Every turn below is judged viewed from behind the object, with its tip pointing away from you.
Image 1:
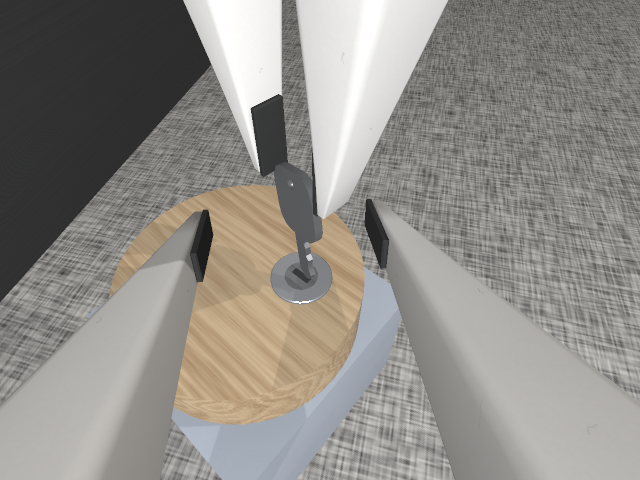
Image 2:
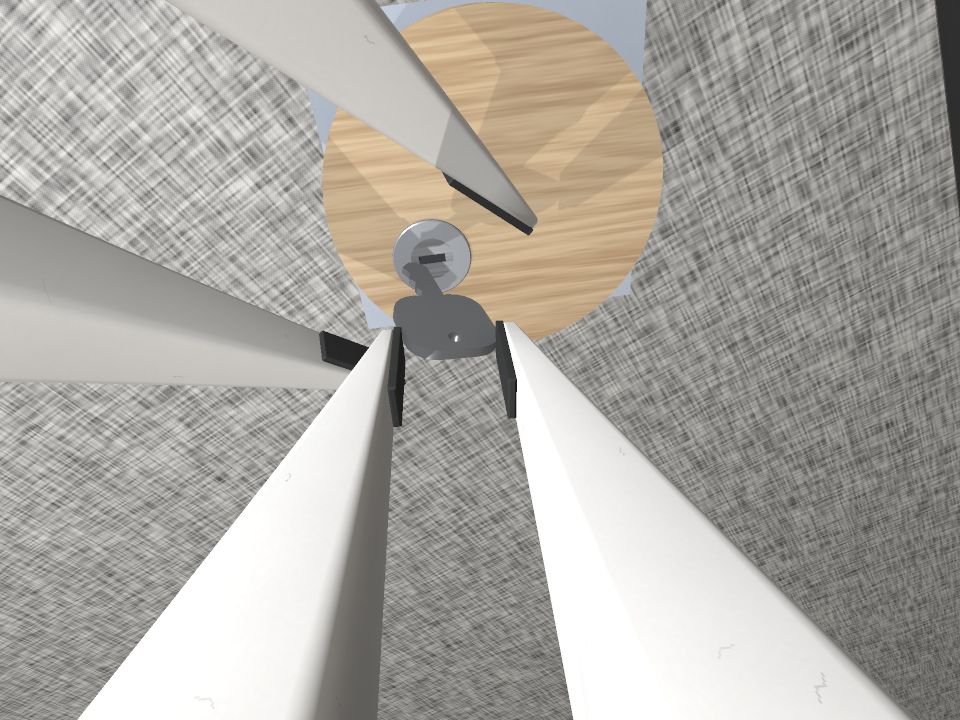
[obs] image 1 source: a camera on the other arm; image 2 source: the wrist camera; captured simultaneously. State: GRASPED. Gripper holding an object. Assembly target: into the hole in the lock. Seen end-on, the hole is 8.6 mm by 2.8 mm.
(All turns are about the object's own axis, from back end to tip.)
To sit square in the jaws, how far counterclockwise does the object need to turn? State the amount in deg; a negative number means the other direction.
13
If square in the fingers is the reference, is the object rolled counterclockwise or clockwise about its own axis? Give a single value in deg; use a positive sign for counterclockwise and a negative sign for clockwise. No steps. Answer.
-13
